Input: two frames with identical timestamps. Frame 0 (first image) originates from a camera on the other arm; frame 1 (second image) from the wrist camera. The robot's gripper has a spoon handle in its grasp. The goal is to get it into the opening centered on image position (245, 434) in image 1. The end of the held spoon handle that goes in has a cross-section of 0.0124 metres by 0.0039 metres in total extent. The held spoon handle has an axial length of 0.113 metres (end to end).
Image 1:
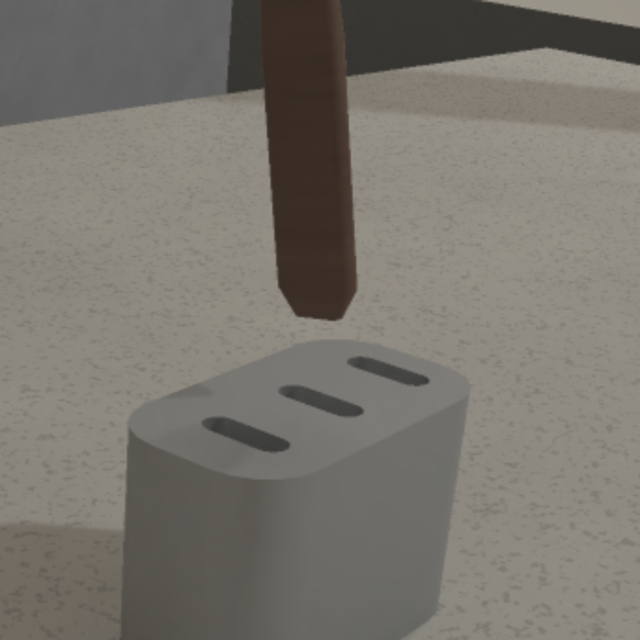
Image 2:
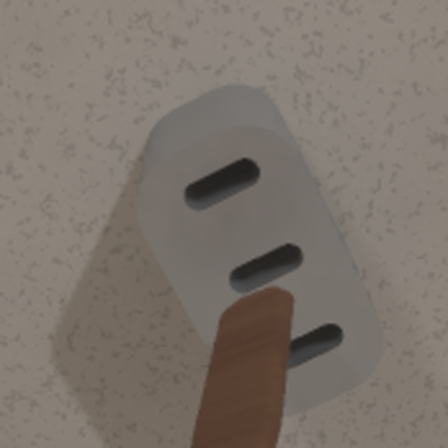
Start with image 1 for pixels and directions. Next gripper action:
Swing the spoon handle's tail end 9° right and 5° to the near side, pivoting on its leading end. Move the spoon handle 8.4 mm left and 15.1 mm to the near side. Then guide it straight in.
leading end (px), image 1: (319, 316)
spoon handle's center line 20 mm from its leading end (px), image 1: (309, 168)
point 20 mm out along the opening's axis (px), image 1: (256, 287)
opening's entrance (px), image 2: (307, 347)
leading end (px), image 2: (258, 297)
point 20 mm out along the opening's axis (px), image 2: (321, 401)
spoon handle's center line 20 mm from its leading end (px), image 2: (247, 365)
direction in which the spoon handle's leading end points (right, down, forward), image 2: [0.14, -0.31, 0.94]
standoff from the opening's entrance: 11.6 mm
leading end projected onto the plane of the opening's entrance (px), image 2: (254, 271)
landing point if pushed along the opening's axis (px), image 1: (311, 395)
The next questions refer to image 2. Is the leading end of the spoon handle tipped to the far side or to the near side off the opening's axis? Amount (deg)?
4° to the near side
